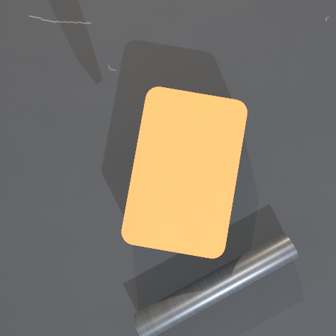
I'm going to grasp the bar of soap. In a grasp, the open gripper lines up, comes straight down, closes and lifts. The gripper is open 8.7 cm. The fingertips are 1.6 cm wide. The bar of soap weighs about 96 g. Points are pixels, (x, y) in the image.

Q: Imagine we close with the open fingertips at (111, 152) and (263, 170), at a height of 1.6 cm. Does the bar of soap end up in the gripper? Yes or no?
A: Yes
